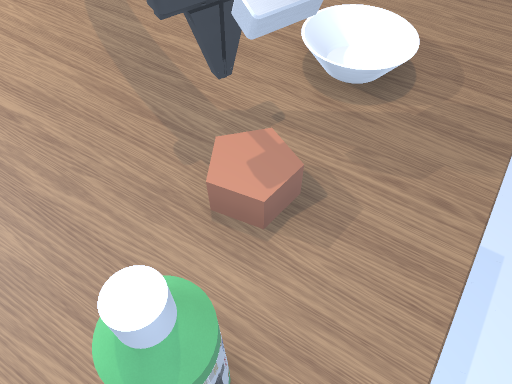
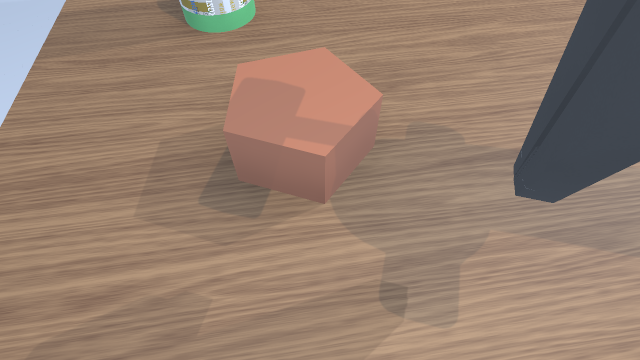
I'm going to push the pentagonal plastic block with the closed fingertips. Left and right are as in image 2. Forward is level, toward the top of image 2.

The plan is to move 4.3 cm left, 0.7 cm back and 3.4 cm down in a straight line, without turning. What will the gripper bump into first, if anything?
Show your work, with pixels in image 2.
Path of the gripper's tip: (531, 185) to (413, 239)
Height above the table: 4.7 cm to 1.3 cm
Nothing is in the way.
Answer: Nothing
